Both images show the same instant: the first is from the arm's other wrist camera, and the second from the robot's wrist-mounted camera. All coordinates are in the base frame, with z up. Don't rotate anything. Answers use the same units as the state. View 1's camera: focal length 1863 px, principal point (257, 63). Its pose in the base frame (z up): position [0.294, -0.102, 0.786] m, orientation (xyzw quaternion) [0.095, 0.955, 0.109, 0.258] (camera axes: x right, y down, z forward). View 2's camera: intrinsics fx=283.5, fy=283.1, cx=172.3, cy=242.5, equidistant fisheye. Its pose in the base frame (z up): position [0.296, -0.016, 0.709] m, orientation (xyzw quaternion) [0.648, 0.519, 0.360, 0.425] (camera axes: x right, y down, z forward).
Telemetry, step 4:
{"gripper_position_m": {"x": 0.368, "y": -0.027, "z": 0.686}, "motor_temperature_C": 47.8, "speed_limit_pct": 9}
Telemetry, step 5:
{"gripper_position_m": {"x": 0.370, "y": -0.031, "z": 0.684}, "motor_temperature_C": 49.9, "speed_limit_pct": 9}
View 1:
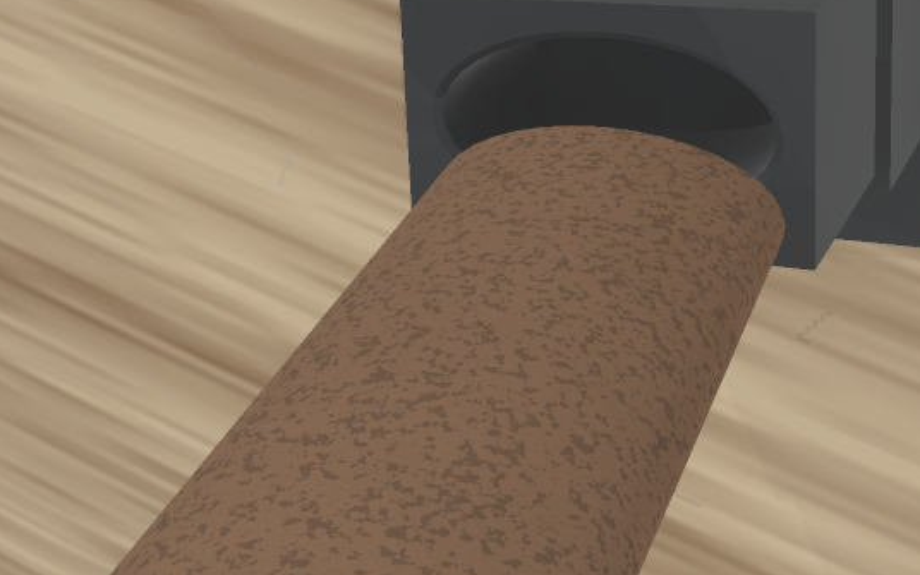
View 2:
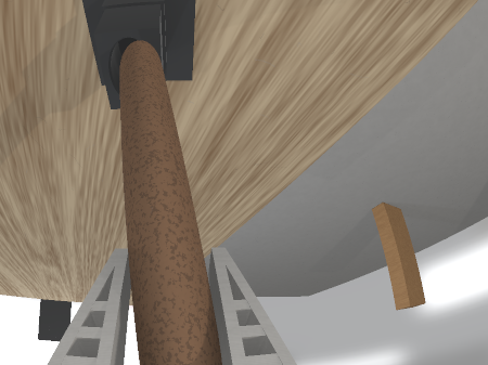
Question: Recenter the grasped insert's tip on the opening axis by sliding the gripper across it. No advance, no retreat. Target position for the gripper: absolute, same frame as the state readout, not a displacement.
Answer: {"x": 0.373, "y": -0.038, "z": 0.684}
